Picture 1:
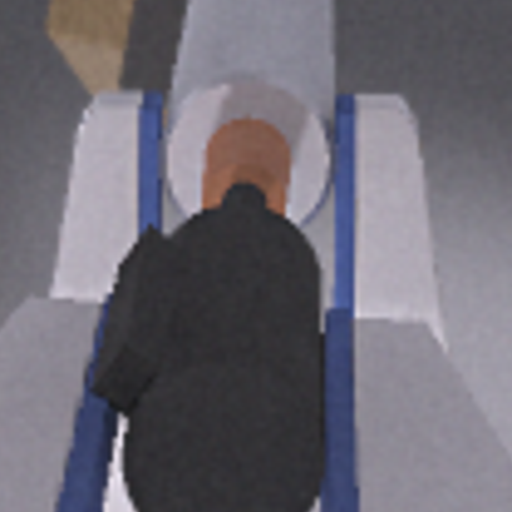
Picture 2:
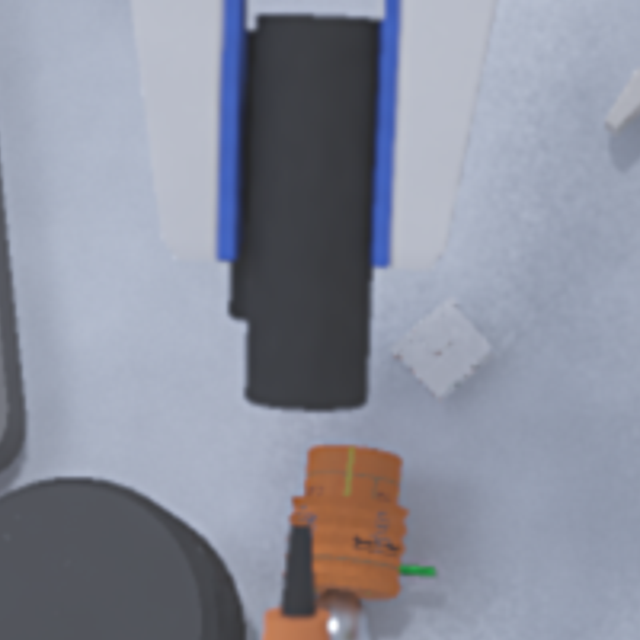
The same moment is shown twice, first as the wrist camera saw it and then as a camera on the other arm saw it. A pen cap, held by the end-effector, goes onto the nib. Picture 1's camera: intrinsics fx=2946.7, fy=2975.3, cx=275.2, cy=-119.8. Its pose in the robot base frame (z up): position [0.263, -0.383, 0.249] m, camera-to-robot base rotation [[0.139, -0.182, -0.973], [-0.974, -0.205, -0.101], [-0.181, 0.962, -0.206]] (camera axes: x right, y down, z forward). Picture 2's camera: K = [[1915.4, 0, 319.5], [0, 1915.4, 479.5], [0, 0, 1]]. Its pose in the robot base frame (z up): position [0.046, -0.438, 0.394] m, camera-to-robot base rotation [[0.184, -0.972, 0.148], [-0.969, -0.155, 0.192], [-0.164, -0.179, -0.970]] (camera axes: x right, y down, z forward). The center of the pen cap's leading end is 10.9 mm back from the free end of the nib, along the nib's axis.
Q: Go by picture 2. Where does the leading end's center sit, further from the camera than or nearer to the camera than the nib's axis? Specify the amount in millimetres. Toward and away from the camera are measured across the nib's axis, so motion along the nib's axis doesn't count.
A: 0 mm

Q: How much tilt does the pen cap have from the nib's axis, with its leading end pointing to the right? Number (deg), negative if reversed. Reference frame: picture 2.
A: 0

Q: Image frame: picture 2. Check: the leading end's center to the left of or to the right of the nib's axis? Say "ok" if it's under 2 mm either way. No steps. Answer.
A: ok
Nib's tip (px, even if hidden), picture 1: [241, 236]
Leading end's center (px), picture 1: [238, 284]
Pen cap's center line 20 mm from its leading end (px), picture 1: [229, 386]
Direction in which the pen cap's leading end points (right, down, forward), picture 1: [0.01, -0.15, 0.99]
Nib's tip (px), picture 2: [301, 526]
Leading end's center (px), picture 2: [306, 403]
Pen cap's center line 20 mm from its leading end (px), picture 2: [314, 167]
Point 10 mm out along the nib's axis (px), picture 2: [305, 413]
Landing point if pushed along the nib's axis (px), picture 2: [301, 526]
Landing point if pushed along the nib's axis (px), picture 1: [242, 236]

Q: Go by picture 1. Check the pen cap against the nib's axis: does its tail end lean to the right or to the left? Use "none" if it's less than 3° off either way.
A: none
